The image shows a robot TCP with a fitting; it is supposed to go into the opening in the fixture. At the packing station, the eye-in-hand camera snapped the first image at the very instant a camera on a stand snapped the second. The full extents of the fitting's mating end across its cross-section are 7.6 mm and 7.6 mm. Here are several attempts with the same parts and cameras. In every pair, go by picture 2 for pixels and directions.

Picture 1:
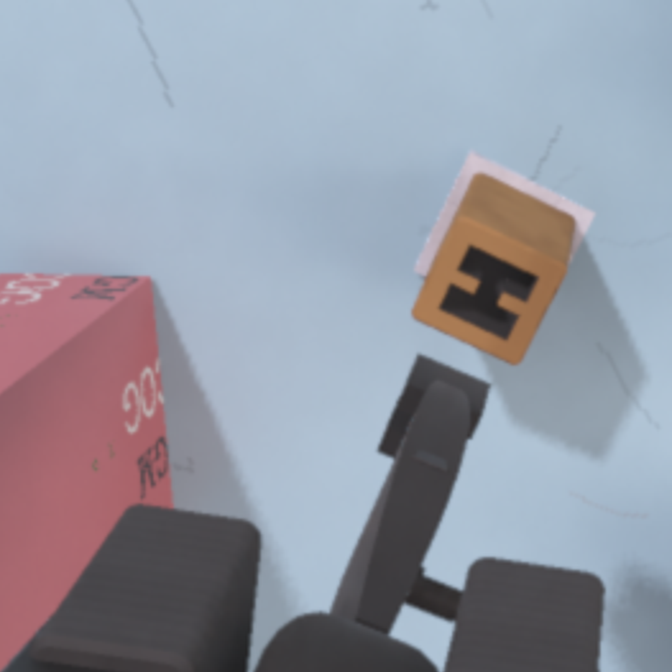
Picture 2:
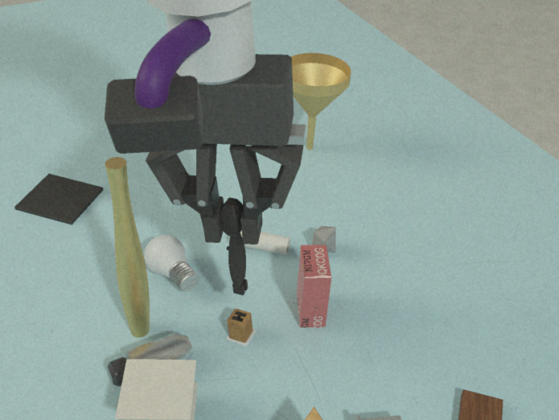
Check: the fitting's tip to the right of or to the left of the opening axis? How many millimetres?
Right, 3.1 mm
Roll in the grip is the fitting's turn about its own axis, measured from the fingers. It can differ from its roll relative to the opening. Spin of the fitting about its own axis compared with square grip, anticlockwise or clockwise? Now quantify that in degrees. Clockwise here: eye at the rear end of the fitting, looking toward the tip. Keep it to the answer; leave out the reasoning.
Clockwise, 15 deg
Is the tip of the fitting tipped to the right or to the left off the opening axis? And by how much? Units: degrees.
0 deg
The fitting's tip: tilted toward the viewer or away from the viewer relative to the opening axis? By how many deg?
0 deg
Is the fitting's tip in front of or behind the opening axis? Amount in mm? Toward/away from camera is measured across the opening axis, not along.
Behind, 3.8 mm
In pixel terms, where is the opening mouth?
(239, 316)
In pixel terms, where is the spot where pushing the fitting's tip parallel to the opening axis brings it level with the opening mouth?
(243, 312)

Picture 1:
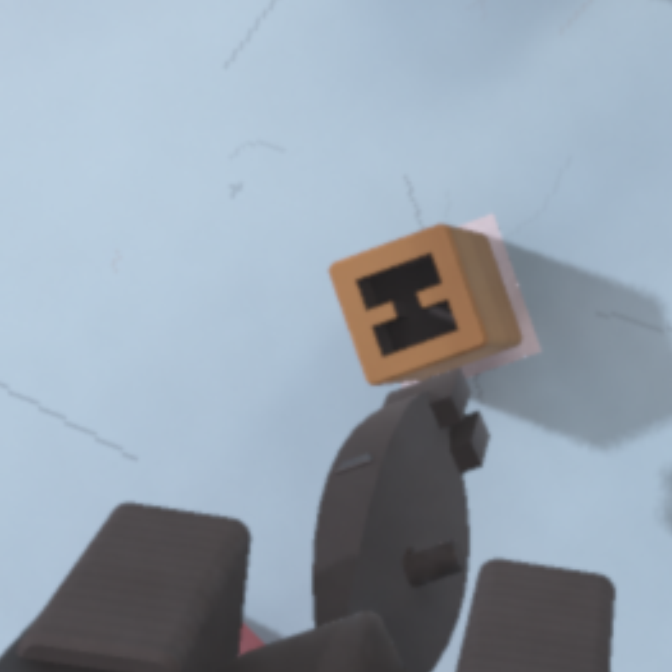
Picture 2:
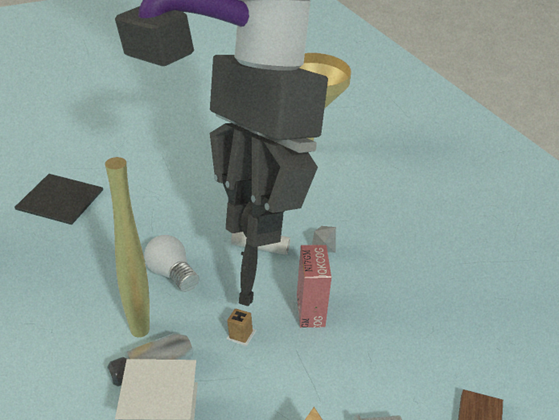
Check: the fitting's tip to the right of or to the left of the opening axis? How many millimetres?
Right, 5.6 mm
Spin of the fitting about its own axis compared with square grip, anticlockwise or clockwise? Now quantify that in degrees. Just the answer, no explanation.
Anticlockwise, 30 deg
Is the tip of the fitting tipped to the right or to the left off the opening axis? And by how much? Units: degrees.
Left, 10 deg
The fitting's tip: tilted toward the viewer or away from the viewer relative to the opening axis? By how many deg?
Toward, 17 deg
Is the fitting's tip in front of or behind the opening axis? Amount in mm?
Behind, 9.7 mm
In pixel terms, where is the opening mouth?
(239, 316)
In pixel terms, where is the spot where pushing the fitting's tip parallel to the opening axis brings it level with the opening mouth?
(246, 305)

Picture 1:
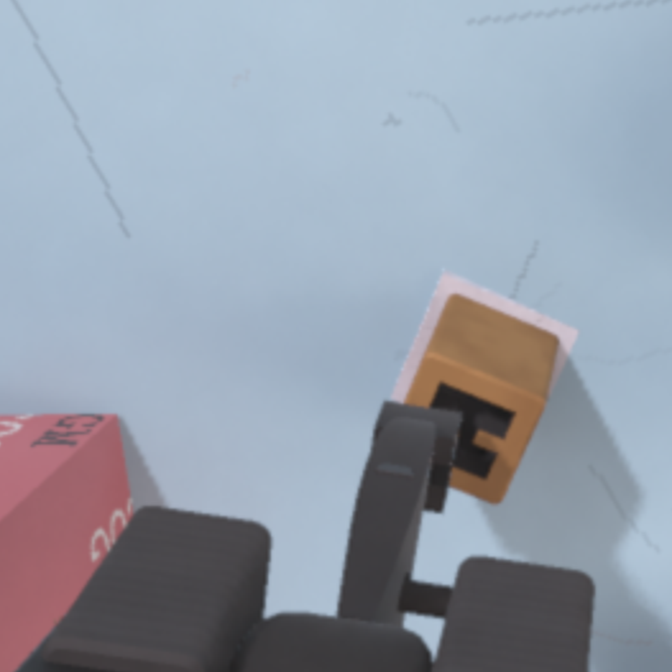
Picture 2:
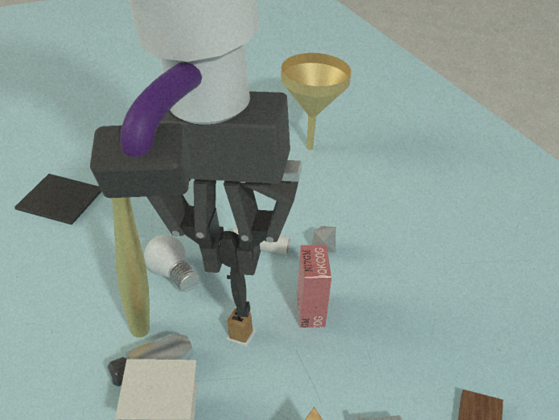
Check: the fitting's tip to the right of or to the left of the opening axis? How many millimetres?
Right, 3.8 mm
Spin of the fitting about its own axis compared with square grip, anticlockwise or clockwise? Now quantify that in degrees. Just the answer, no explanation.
Clockwise, 1 deg
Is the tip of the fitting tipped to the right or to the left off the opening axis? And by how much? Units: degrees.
Right, 4 deg
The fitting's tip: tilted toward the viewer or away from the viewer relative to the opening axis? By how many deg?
Away, 5 deg
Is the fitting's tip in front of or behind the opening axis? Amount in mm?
In front, 1.0 mm
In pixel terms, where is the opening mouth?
(239, 316)
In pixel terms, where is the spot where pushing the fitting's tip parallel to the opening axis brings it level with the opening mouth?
(244, 316)
